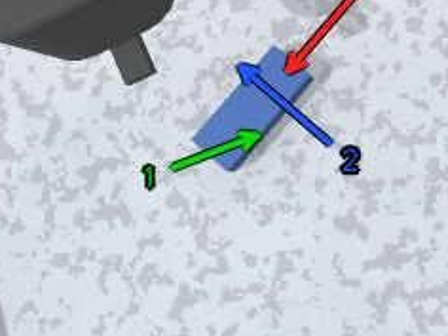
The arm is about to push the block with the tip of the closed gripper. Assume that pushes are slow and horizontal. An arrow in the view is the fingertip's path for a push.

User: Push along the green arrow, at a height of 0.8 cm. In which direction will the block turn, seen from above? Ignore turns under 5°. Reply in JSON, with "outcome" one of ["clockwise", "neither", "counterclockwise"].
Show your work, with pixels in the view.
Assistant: The push goes from (173, 167) to (256, 135).
In the view, it goes mostly right.
The center of mass is at (254, 108).
The push's line passes below the center of mass.
Pushing right, below the center of mass, turns it counterclockwise.
Answer: {"outcome": "counterclockwise"}
